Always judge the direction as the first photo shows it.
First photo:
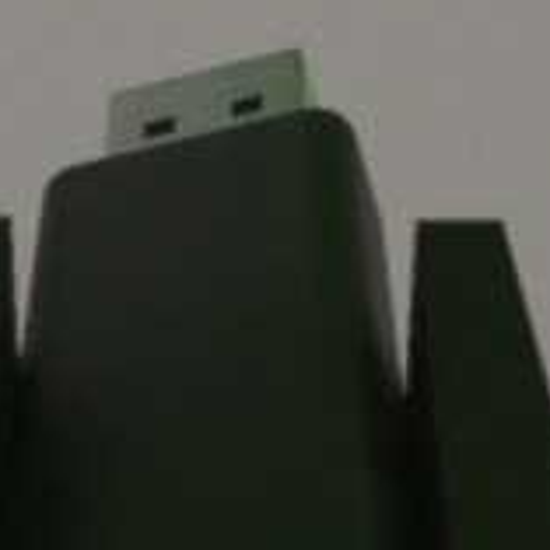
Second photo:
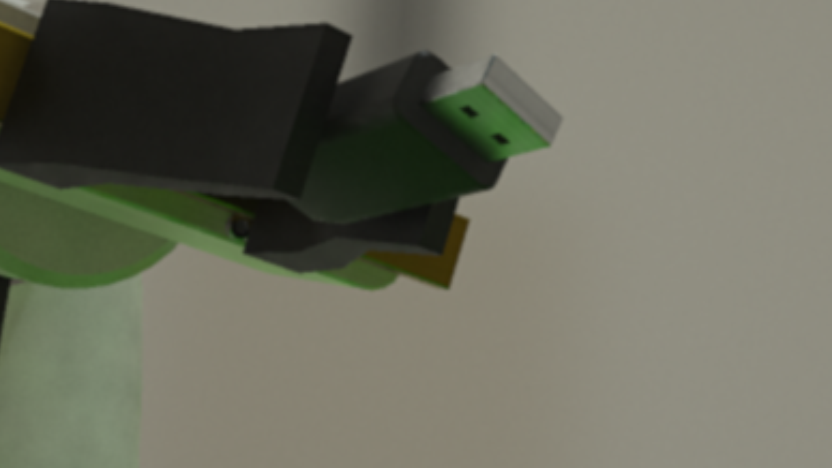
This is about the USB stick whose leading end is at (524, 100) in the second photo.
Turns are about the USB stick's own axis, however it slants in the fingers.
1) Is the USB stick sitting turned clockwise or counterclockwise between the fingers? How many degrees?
16 deg counterclockwise

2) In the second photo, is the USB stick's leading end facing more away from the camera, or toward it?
Toward

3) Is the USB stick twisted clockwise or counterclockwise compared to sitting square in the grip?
Counterclockwise
